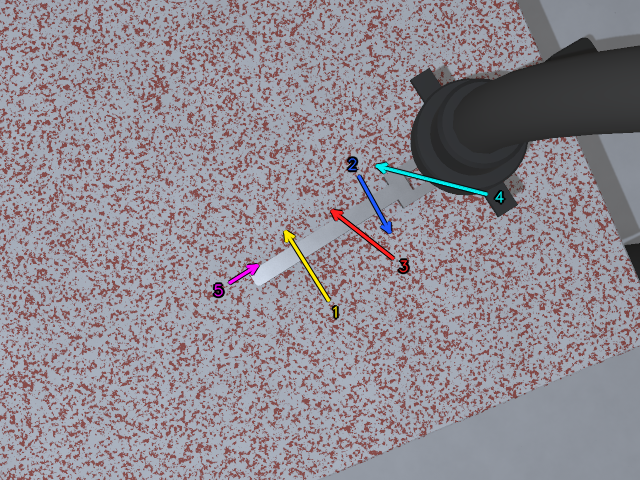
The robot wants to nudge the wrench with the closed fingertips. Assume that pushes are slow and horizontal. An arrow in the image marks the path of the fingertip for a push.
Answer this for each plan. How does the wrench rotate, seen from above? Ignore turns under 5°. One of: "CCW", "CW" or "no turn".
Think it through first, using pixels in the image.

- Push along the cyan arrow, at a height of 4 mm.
Center of mass: [348, 220]
Path: [486, 194] to [377, 166]
Looking along the push, its line passes 54 mm right of the center of mass.
Pushing on the right turns it counterclockwise.
Answer: CCW
